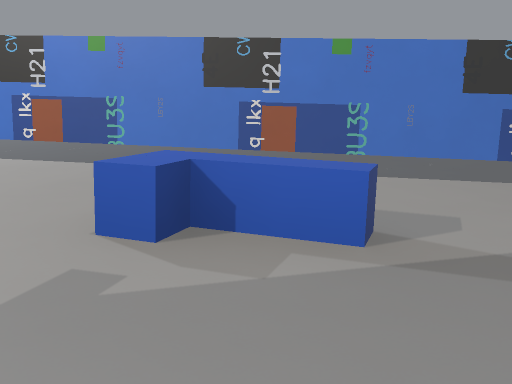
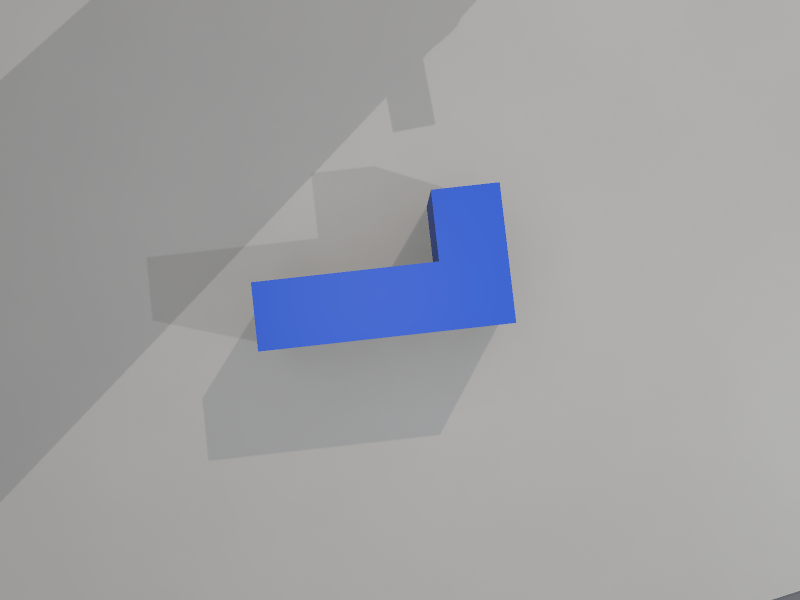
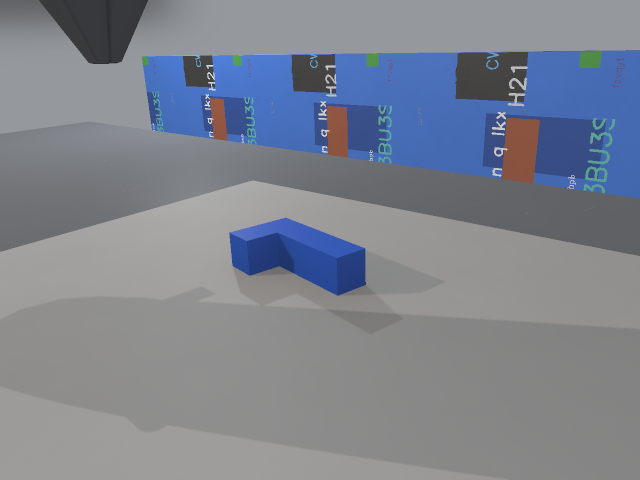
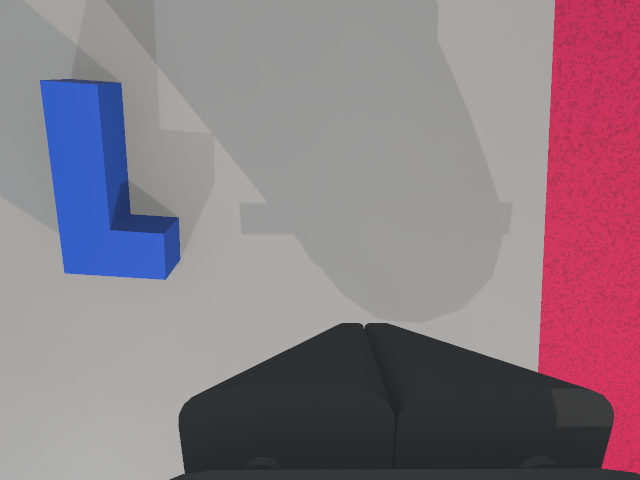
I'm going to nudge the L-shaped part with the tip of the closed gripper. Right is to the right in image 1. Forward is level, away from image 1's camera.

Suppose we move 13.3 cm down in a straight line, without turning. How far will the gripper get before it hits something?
All the way
